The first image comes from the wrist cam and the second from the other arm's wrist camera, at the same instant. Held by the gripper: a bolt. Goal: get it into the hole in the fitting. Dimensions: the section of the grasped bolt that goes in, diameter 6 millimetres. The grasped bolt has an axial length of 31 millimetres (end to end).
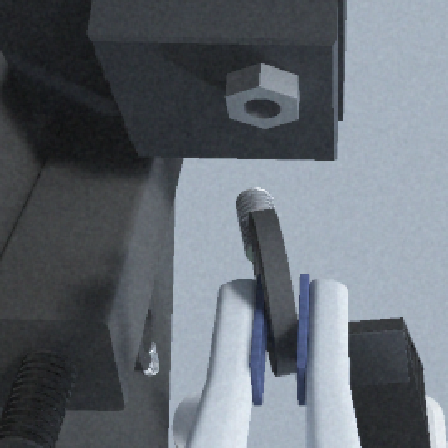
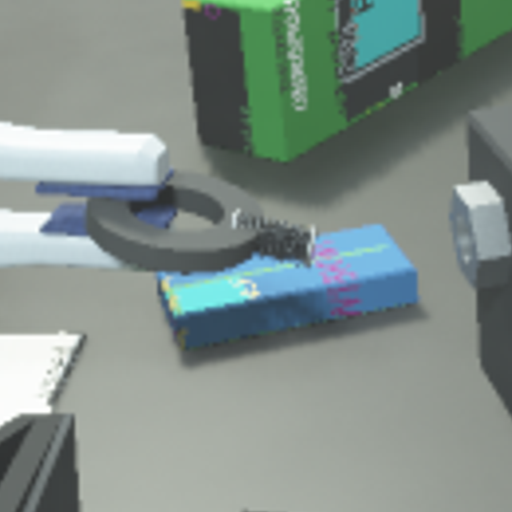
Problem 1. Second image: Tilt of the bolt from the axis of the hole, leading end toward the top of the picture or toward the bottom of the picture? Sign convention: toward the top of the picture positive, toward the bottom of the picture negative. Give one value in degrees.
-21
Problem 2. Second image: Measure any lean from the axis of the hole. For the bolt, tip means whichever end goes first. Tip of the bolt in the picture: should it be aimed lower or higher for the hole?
higher
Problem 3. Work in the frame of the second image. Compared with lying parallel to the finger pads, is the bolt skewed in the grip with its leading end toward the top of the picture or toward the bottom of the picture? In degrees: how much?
12° down
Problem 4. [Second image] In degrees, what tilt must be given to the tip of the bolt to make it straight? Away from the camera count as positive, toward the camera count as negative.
+11°
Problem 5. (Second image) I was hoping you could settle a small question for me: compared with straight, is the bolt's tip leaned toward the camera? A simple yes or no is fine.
Yes
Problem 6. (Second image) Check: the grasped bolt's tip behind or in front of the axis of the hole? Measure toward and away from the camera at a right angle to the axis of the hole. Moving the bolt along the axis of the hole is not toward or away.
behind
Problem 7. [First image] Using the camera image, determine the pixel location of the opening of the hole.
[262, 108]
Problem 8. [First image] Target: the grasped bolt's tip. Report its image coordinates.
[253, 200]
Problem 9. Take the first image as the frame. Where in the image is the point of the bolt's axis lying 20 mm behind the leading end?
[274, 298]
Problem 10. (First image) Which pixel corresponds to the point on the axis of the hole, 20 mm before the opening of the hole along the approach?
[254, 216]
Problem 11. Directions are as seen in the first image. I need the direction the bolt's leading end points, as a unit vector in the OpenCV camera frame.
[-0.21, -0.71, 0.67]
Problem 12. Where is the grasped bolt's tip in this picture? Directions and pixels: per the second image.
[313, 247]
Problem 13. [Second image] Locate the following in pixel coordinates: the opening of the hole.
[463, 237]
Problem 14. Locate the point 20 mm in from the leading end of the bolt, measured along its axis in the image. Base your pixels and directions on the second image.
[165, 217]
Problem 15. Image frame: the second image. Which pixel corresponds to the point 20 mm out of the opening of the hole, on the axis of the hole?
[313, 262]
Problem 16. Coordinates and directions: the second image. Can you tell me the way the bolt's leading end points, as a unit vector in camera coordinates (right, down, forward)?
[0.98, 0.19, -0.09]
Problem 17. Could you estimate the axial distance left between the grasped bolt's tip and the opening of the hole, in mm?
19.2
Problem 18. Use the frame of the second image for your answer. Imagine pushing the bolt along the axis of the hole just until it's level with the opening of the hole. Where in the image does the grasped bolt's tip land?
[454, 224]
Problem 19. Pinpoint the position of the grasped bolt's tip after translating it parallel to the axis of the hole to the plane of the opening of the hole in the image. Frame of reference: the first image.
[261, 95]
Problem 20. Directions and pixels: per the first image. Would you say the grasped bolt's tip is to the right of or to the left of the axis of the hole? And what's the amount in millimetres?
0.4 mm left
